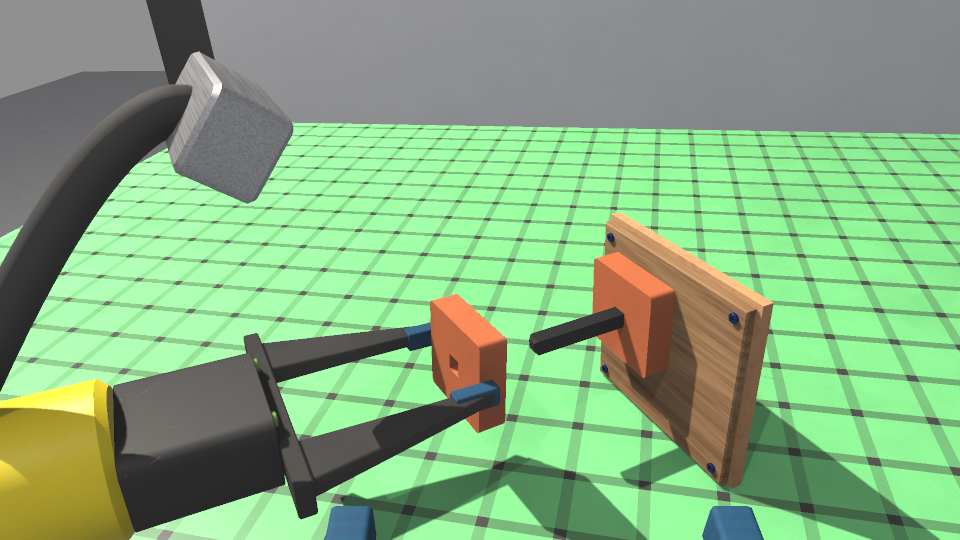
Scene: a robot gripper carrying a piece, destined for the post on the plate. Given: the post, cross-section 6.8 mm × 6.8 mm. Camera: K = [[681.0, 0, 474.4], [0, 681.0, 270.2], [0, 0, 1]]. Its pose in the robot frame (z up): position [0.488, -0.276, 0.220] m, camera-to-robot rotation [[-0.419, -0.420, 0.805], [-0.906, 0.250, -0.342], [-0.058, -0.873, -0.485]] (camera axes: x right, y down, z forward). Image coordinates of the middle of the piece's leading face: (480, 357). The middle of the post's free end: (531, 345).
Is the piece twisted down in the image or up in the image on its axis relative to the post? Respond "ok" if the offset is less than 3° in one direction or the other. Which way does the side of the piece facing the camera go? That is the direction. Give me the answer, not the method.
ok
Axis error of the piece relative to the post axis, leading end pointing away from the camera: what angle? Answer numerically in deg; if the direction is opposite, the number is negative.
6.1
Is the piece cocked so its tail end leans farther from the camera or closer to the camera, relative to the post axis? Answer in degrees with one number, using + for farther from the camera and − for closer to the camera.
-6.1
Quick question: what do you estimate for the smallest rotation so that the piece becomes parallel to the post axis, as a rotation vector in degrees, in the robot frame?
[-4, 0, -5]
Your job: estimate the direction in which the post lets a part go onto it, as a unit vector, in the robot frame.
[0.00, -1.00, 0.00]
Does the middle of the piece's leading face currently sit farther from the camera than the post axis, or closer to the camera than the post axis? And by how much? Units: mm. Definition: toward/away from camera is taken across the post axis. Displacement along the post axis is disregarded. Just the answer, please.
farther, 2.3 mm
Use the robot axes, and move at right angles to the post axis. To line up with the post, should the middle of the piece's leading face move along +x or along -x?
-x
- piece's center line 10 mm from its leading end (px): (458, 364)
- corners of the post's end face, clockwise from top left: (529, 339), (533, 344), (533, 352), (529, 347)
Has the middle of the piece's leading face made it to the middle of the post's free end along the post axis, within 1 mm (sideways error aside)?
no
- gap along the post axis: 22.0 mm
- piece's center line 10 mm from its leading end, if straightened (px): (457, 364)
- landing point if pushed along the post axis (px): (527, 341)
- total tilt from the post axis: 6.1°
